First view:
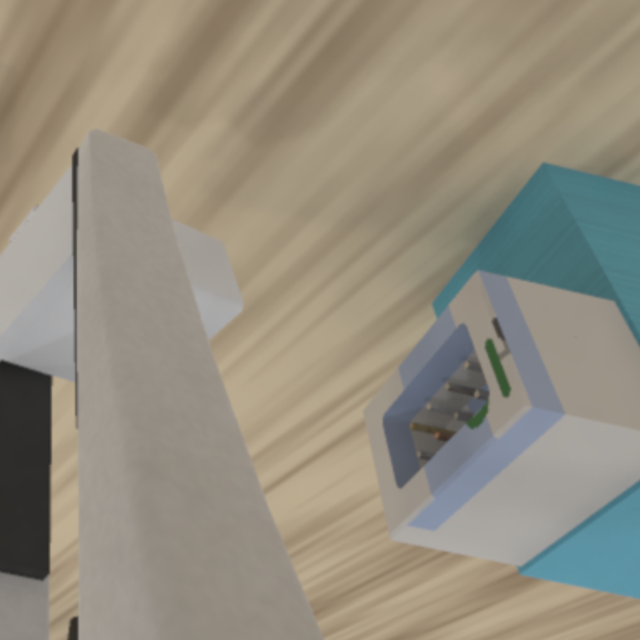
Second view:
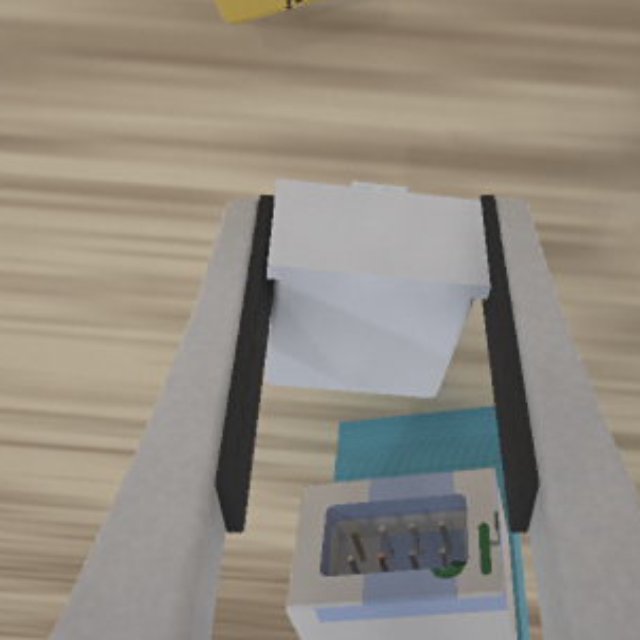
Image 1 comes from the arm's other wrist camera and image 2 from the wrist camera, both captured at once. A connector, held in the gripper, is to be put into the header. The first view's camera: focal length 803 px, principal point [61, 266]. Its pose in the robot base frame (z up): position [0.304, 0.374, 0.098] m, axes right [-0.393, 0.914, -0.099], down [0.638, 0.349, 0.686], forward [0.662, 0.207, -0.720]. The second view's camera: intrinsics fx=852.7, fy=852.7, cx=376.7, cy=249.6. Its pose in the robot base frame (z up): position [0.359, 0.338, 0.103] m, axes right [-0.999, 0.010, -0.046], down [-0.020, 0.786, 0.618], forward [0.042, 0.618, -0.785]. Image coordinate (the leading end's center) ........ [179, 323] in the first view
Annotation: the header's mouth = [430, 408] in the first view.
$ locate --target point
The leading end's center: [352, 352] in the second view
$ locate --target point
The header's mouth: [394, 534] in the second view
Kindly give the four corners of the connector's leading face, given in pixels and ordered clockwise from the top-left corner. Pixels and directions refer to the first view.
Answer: [123, 336], [223, 238], [247, 308], [136, 406]
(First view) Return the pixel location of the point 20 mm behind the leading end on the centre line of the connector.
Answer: [35, 269]
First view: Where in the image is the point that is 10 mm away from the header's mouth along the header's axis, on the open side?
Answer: [350, 391]
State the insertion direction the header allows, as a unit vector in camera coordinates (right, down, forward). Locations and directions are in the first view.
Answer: [0.97, 0.22, 0.07]
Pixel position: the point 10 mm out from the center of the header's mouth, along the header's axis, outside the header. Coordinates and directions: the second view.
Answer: [379, 489]
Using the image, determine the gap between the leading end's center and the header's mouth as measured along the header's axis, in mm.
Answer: 31.2 mm
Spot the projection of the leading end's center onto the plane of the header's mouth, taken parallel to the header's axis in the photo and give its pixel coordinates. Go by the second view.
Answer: [403, 510]
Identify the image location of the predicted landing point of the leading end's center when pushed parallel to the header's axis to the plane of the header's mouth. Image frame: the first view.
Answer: [428, 378]
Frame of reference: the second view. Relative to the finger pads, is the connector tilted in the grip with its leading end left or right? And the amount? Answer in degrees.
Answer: Left, 9°
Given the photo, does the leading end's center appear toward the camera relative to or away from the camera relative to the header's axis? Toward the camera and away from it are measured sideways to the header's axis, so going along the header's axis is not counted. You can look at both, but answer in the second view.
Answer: Away
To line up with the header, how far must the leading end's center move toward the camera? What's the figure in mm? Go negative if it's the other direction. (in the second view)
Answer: 3.1
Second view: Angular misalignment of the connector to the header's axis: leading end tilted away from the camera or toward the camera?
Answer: Away
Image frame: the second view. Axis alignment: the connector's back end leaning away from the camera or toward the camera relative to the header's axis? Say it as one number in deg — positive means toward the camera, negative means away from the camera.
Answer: 17
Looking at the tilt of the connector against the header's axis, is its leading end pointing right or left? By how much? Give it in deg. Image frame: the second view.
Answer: Left, 17°
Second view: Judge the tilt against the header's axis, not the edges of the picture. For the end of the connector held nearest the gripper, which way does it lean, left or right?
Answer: right
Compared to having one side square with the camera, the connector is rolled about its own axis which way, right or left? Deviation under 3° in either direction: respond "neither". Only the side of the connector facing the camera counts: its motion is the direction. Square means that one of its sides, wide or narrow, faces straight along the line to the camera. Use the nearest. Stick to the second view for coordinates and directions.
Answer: Right
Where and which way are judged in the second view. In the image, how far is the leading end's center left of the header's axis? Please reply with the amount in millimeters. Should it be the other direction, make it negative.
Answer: -2.2
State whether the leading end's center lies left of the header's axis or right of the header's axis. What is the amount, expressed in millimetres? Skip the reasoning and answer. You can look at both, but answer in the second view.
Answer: Right, 2.2 mm
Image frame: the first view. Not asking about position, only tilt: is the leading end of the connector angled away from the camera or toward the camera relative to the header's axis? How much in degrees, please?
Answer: Away, 23°
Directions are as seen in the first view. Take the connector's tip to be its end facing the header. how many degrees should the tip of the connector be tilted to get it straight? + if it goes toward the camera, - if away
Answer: +23°
